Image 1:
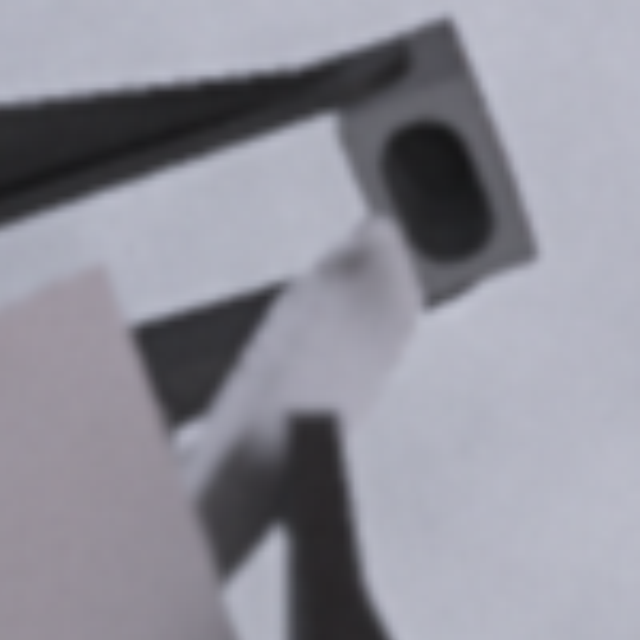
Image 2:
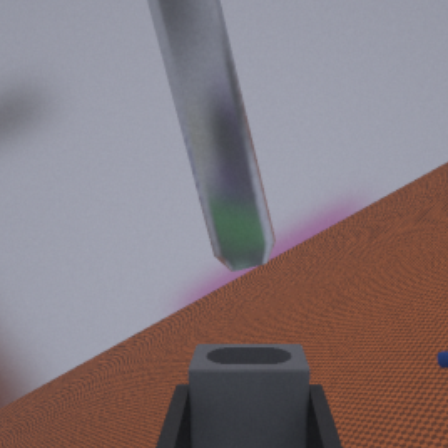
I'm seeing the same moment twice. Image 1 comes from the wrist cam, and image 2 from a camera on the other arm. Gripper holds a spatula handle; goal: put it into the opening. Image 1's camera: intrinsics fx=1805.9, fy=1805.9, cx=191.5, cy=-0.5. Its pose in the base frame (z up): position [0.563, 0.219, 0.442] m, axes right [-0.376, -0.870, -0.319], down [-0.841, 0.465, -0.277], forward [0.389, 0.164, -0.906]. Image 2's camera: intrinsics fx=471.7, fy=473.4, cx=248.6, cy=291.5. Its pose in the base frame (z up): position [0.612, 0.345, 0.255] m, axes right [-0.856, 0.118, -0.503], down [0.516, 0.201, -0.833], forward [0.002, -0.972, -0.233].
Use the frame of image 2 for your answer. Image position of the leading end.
(249, 266)
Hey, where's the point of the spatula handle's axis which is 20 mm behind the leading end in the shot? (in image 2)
(225, 170)
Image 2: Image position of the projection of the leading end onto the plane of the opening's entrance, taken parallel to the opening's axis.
(249, 365)
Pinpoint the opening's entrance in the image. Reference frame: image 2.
(249, 355)
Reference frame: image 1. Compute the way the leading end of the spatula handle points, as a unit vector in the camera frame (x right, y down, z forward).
[0.19, 0.03, 0.98]
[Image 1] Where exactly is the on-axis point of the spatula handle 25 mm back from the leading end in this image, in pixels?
(370, 296)
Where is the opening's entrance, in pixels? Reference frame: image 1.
(437, 192)
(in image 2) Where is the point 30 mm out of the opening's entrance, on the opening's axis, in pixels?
(249, 225)
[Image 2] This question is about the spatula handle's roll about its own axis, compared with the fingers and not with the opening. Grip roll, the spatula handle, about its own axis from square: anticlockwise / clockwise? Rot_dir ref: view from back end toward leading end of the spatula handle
anticlockwise
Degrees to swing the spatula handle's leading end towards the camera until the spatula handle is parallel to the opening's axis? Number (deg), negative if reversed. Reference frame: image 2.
1
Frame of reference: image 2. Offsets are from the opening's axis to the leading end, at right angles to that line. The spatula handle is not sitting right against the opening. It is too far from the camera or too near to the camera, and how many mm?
Too near to the camera, by 7 mm.
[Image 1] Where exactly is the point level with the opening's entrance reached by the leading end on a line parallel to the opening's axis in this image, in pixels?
(387, 210)
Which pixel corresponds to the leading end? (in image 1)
(391, 267)
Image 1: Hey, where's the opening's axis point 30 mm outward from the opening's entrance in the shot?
(450, 270)
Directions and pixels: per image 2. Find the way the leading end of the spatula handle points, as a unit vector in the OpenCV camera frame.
[0.24, 0.95, 0.22]
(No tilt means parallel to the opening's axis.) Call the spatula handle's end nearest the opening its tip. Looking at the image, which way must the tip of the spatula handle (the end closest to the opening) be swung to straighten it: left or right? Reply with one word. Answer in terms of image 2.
left
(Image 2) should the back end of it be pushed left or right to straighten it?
right
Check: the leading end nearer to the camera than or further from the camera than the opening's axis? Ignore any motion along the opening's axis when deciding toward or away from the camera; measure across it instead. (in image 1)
further
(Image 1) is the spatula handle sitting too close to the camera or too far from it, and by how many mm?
too far from the camera, 2 mm
